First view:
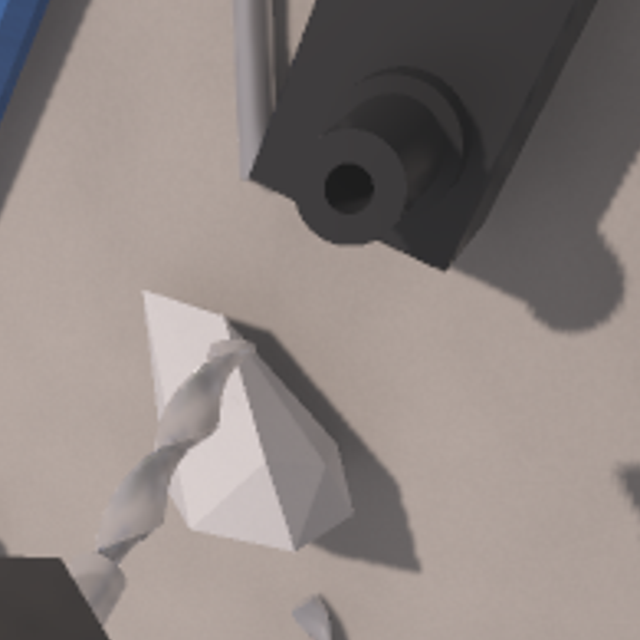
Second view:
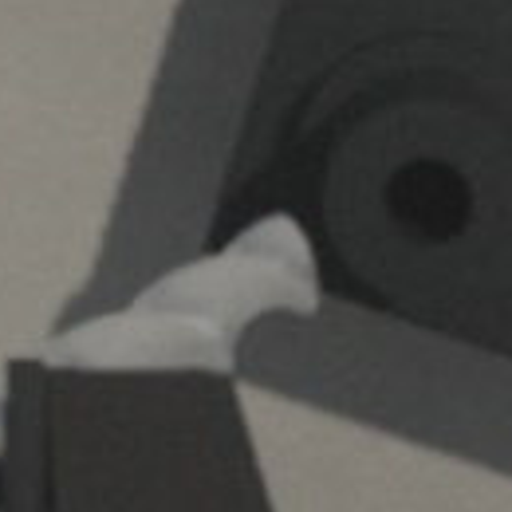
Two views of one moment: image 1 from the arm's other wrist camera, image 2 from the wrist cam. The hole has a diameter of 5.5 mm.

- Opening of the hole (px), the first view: [348, 188]
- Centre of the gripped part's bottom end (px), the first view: [232, 348]
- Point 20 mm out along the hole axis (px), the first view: [285, 248]
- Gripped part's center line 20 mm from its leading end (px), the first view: [151, 485]
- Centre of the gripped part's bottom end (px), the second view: [291, 264]
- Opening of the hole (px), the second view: [427, 202]
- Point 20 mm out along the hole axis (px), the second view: [434, 269]
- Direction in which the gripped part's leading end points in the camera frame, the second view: [0.44, -0.03, 0.90]
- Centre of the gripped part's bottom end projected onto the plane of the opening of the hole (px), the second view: [304, 170]
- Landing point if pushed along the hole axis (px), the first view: [326, 254]
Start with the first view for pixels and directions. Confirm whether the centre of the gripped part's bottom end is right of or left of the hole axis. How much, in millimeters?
1.4 mm left
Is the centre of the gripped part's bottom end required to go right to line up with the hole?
Yes
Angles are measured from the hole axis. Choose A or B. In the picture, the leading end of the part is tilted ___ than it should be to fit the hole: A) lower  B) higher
B
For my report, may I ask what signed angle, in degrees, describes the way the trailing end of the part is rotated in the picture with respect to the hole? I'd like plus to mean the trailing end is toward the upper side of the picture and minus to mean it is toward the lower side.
-16°
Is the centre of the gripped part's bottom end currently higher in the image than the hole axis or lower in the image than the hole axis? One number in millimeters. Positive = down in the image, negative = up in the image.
7.5
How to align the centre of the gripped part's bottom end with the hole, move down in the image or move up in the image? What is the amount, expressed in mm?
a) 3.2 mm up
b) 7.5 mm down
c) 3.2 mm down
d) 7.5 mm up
d
